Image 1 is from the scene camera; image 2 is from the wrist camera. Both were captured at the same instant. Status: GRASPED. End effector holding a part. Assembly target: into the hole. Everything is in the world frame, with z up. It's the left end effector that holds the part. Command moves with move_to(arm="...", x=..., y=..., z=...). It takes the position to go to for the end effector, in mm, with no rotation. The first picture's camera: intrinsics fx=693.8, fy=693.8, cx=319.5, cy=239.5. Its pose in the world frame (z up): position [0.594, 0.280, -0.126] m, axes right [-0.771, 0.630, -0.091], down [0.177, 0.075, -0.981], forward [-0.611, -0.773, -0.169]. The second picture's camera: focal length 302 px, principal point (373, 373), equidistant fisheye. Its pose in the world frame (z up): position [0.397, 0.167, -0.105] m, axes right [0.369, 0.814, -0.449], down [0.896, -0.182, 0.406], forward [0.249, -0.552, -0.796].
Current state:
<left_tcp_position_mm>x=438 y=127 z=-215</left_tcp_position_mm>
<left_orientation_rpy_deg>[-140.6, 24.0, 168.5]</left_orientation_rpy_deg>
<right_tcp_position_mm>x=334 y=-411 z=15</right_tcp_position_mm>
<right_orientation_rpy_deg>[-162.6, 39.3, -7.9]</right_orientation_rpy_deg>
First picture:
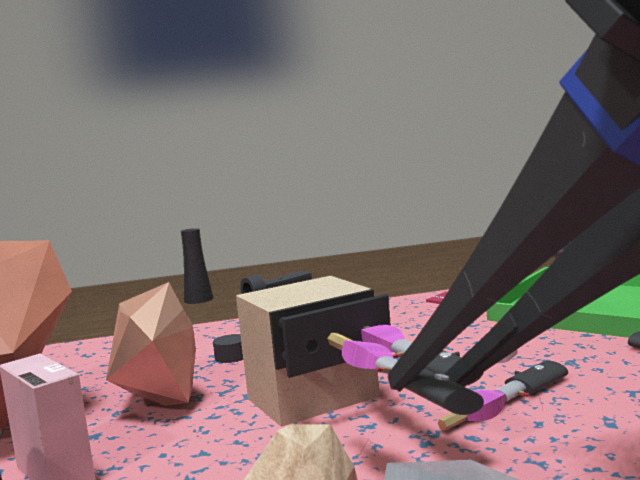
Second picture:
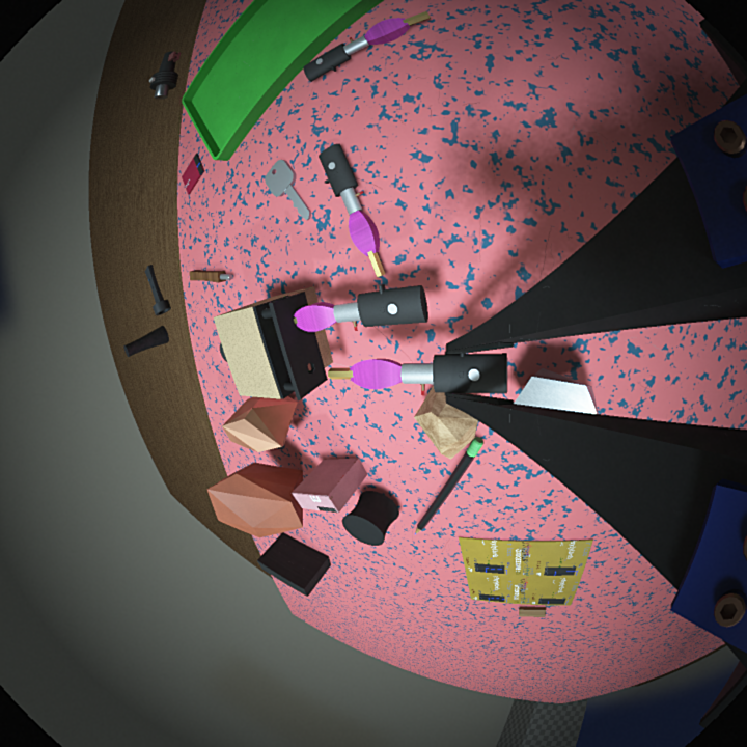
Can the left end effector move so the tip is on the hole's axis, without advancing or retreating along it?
move_to(arm="left", x=438, y=127, z=-223)

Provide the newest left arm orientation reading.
[-140.6, 24.0, 168.5]

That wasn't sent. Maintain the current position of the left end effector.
move_to(arm="left", x=438, y=127, z=-215)
